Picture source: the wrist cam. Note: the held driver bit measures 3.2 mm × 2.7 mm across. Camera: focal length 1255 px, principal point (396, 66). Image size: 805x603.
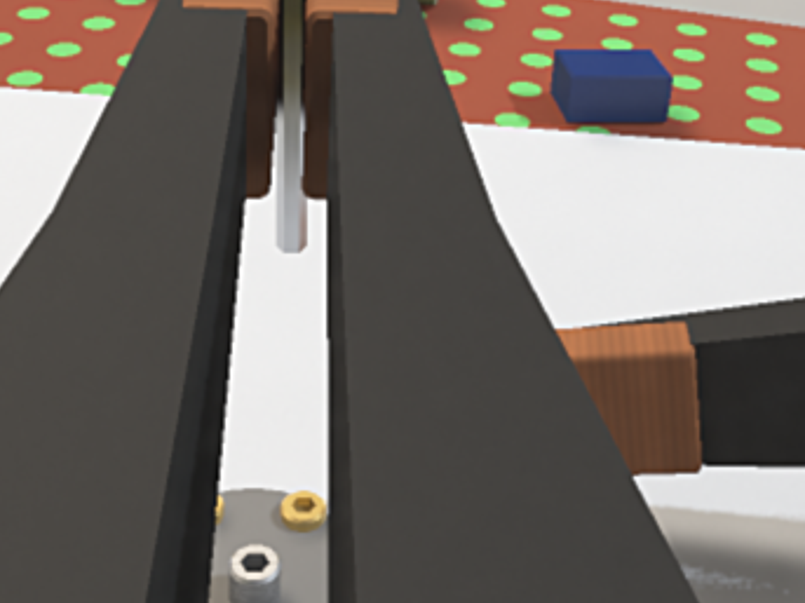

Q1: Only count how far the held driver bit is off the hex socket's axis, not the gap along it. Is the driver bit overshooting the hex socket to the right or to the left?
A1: right
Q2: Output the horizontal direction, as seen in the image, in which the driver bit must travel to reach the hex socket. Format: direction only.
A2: left
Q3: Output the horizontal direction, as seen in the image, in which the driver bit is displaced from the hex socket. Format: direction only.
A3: right
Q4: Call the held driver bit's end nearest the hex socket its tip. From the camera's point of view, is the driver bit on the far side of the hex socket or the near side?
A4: The far side
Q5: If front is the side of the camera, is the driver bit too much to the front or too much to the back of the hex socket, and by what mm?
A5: Too much to the back, 1.9 mm.
